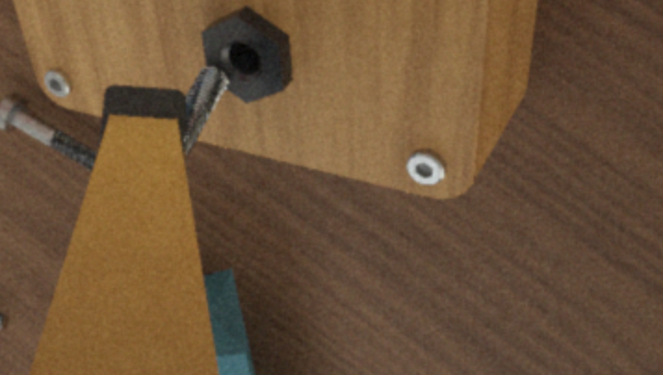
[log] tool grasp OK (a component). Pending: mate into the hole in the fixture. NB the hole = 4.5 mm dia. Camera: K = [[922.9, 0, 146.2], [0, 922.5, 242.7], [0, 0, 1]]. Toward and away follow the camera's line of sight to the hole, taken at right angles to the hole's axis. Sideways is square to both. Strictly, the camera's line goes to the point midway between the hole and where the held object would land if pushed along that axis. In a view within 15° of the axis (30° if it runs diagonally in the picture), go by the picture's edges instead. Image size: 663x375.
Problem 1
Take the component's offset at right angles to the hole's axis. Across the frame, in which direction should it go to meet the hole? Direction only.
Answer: right
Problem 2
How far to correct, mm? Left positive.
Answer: -1 mm
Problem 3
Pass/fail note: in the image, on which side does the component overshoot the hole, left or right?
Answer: Left
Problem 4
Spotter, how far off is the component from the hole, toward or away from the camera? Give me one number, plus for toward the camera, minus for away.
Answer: -5 mm
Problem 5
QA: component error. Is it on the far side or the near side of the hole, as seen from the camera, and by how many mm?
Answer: Far side, 5 mm
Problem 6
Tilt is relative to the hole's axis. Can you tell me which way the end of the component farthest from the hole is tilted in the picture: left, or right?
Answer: Right
